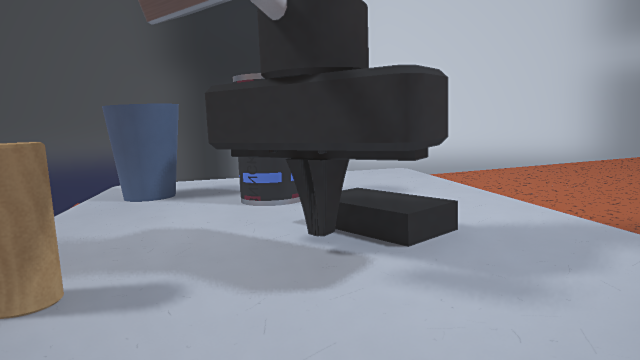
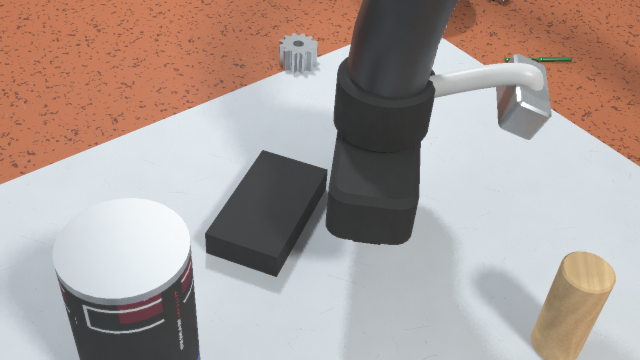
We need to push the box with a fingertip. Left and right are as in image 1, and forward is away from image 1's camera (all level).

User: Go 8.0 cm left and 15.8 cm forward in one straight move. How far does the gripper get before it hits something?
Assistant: About 12.8 cm
